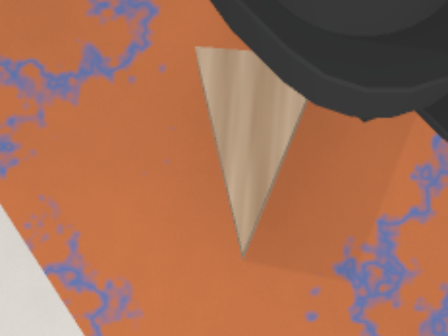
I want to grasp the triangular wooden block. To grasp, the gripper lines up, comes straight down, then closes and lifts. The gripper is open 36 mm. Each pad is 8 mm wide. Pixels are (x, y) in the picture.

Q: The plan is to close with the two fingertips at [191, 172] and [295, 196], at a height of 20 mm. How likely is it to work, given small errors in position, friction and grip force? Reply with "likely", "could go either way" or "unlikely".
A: likely
